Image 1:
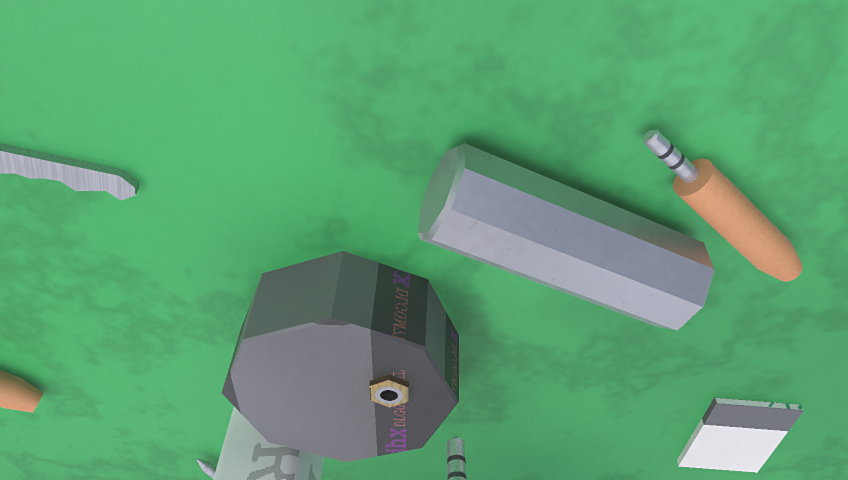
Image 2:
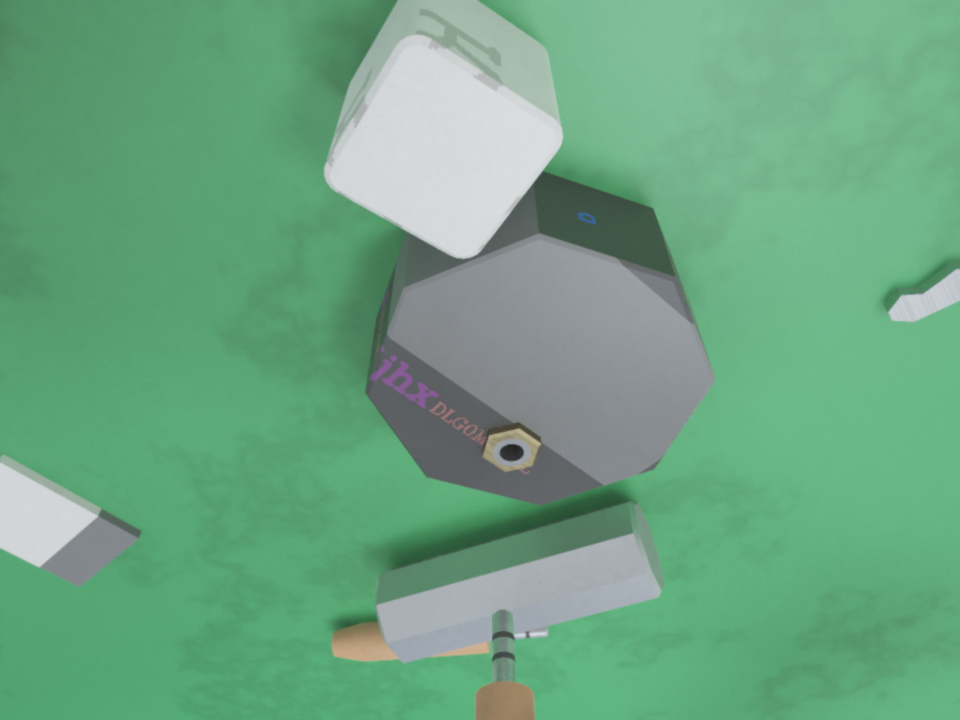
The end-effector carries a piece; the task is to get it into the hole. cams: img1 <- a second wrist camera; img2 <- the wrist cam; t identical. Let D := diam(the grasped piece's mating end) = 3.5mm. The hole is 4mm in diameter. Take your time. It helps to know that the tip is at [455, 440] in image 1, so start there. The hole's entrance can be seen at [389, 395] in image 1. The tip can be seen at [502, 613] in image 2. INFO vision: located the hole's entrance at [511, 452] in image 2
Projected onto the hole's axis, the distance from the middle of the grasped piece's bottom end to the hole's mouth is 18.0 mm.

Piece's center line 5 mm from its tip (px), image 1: [456, 463]
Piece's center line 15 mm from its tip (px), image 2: [504, 703]
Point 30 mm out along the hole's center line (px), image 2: [518, 607]
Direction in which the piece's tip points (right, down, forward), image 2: [0.00, -0.65, 0.76]
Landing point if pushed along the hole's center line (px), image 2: [500, 526]
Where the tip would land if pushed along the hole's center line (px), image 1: [456, 366]
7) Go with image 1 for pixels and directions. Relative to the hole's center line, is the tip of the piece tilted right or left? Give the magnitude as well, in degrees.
Left, 2°
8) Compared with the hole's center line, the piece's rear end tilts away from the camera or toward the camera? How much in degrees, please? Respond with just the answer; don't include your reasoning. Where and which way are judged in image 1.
Toward, 1°
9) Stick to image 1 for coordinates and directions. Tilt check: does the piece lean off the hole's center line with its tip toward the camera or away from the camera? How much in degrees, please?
Away, 1°
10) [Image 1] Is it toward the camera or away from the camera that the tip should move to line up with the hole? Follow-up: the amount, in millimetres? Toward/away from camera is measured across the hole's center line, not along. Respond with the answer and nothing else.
Away, 11.3 mm
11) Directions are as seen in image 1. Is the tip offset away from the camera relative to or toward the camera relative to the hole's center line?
Toward
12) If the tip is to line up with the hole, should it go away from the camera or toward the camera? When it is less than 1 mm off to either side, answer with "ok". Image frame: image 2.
Toward
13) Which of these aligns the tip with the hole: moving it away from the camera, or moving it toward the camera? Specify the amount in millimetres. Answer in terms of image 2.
Toward, 18.1 mm
